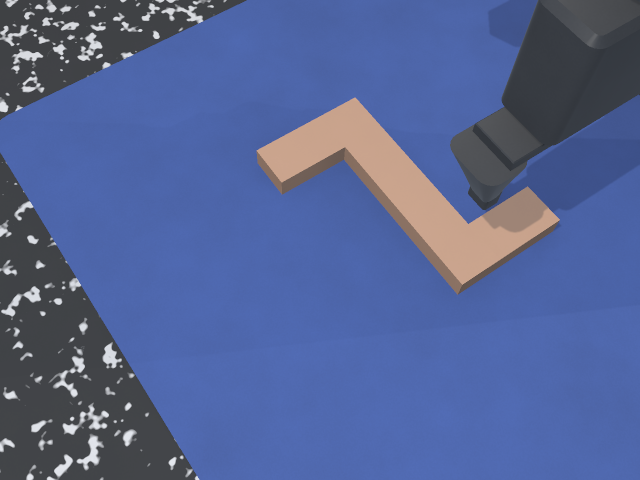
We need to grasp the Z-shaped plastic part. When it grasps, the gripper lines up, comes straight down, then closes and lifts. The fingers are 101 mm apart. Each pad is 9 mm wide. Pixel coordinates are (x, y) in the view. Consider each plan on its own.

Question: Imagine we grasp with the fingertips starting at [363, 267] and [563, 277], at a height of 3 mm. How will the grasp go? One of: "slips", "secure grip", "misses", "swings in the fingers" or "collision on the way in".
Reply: slips

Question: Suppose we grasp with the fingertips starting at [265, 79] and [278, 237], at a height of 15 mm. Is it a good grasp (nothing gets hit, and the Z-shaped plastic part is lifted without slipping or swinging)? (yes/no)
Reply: no

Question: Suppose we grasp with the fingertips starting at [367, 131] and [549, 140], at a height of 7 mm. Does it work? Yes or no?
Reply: No

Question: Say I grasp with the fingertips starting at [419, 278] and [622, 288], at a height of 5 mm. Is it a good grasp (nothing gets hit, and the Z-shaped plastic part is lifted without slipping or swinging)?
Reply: No.

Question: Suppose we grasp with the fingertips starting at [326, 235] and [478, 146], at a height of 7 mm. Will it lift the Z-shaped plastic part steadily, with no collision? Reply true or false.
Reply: true

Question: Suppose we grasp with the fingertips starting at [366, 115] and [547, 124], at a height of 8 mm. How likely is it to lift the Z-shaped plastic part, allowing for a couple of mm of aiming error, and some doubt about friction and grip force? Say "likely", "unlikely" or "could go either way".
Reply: unlikely
